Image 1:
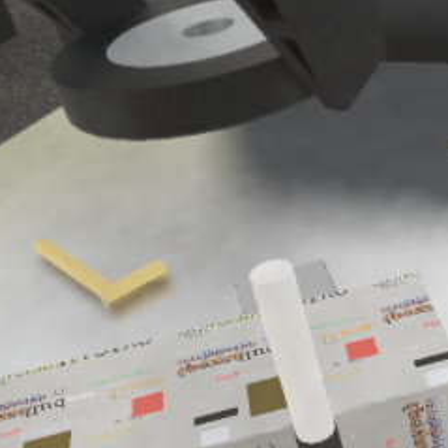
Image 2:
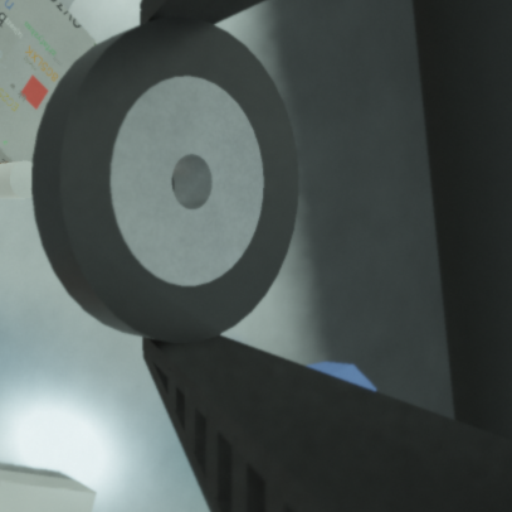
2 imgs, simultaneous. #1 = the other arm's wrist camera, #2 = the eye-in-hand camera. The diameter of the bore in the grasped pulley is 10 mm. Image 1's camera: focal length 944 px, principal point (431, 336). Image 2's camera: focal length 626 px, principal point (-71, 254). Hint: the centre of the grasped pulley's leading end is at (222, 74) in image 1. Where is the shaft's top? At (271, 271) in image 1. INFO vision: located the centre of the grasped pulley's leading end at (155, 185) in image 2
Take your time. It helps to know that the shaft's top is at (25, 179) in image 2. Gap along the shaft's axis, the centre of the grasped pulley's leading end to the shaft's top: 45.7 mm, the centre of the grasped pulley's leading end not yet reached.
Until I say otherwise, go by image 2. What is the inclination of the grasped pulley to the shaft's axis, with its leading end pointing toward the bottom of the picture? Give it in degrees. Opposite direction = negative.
2
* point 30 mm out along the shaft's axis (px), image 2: (103, 174)
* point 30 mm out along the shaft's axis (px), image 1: (235, 147)
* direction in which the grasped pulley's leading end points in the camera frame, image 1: [0.17, 0.80, 0.57]
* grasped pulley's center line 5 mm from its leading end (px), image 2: (175, 183)
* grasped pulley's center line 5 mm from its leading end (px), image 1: (214, 49)
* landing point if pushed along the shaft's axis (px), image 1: (278, 276)
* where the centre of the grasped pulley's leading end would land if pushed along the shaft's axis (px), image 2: (24, 190)
